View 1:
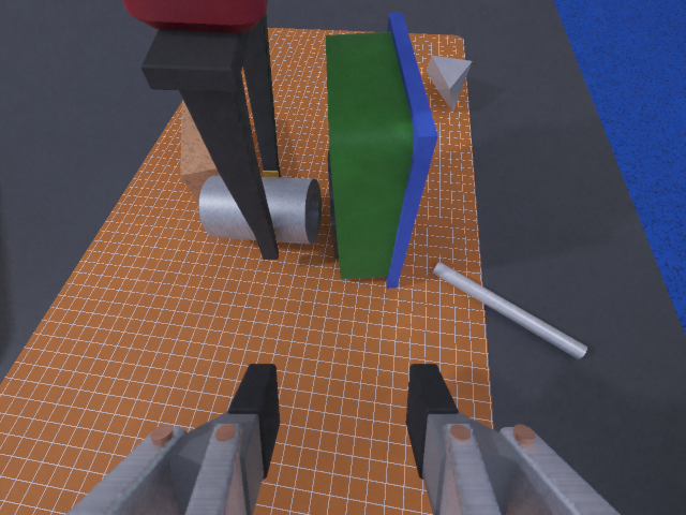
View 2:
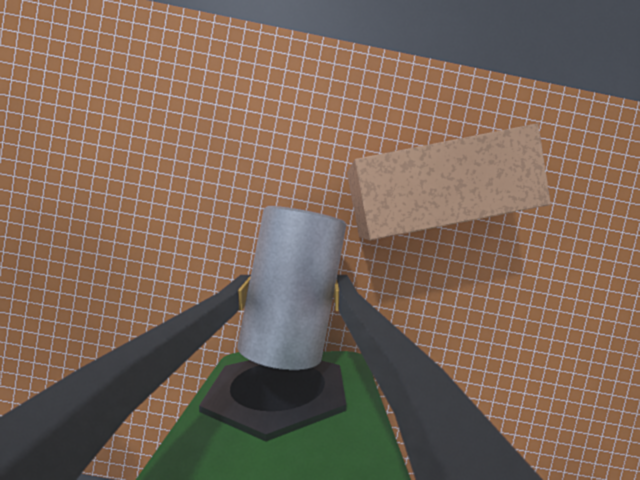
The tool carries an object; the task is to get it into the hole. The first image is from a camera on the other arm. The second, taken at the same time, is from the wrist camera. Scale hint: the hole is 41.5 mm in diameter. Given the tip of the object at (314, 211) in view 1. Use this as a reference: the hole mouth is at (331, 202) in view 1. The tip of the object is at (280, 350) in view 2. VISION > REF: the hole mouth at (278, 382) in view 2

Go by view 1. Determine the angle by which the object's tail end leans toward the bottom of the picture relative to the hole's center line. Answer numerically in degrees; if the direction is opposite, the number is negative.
-5.8
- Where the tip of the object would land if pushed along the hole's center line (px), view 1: (332, 210)
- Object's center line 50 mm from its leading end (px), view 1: (237, 207)
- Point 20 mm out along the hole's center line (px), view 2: (277, 338)
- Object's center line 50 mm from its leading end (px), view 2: (300, 245)

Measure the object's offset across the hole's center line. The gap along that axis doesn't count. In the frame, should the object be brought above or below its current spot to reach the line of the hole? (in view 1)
Above
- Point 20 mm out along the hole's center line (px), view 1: (297, 204)

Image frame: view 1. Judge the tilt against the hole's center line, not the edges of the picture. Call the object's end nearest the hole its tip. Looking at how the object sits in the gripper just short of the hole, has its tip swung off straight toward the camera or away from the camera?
Its tip has swung 10.0° toward the camera.

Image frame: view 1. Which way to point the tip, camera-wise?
Away from the camera.

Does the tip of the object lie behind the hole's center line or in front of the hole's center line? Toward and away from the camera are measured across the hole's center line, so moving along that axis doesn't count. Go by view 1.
Behind

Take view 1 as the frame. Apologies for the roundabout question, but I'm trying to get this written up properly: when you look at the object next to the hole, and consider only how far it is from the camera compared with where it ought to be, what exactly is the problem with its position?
It's too far from the camera
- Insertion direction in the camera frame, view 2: [0.00, 1.00, 0.05]
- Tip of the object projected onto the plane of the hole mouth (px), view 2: (280, 374)

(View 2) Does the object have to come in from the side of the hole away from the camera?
Yes

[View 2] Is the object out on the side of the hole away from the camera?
Yes
